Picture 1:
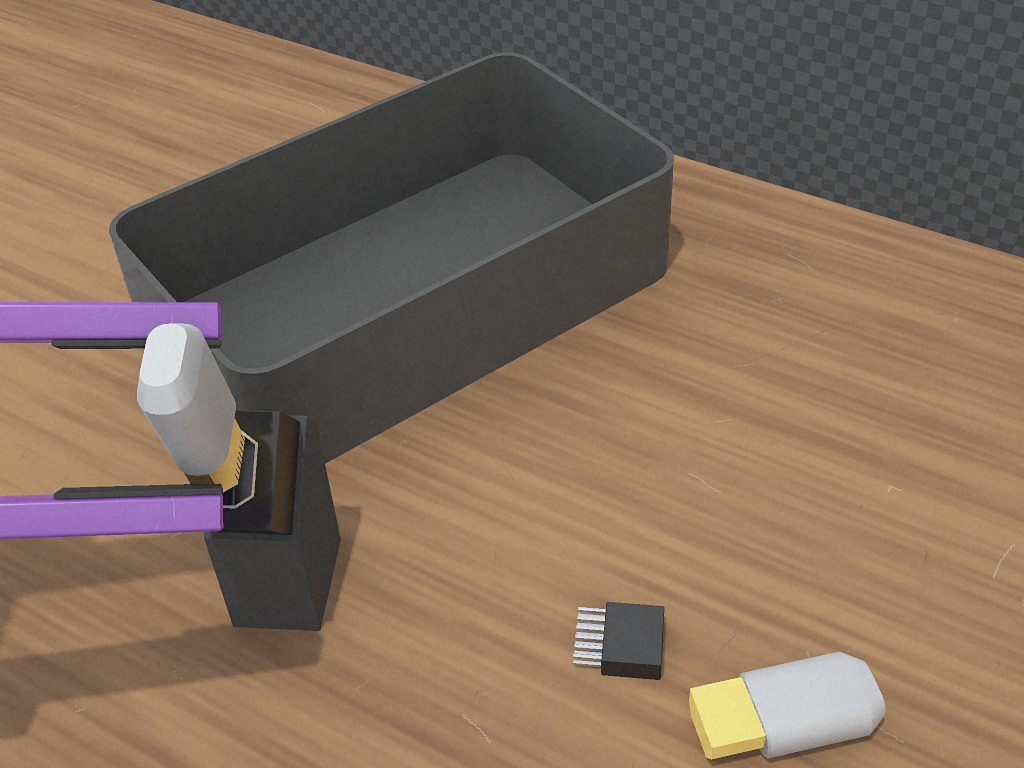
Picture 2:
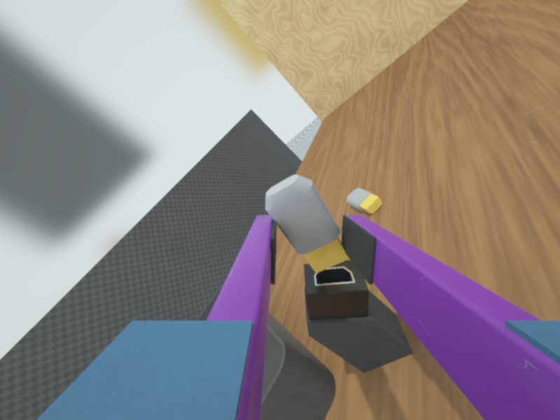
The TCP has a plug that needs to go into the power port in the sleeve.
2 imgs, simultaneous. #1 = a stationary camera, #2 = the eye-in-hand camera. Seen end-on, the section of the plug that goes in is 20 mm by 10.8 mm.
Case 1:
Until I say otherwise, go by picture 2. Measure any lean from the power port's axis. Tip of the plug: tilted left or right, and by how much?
Right by 22°

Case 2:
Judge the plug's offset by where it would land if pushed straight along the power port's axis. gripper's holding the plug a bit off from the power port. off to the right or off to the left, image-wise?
to the left

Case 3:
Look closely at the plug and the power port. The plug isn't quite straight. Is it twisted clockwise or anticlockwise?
anticlockwise
